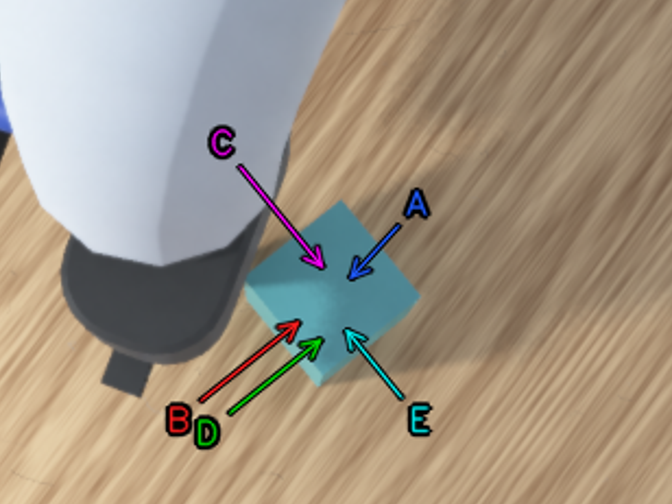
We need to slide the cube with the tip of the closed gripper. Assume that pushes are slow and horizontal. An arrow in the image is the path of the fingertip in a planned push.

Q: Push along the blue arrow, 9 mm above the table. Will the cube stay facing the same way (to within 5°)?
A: Yes
